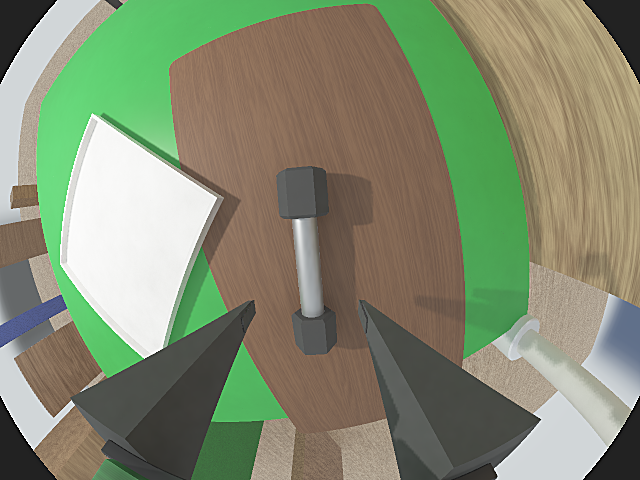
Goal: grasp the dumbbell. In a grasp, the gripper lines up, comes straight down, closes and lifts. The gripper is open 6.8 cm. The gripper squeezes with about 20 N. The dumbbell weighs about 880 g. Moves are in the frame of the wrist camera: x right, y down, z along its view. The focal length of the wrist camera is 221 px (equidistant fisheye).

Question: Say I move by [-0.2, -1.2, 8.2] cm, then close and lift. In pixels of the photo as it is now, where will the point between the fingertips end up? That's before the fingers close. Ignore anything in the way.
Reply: [308, 271]

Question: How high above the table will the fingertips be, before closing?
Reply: 1.9 cm

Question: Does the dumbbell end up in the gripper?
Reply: Yes

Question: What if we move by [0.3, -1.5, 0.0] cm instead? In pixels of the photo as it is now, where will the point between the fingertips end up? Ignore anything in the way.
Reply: [310, 285]

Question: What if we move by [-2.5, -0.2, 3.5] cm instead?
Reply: [277, 291]

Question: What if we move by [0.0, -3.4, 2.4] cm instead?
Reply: [307, 252]

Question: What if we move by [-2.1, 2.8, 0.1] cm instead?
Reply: [276, 344]
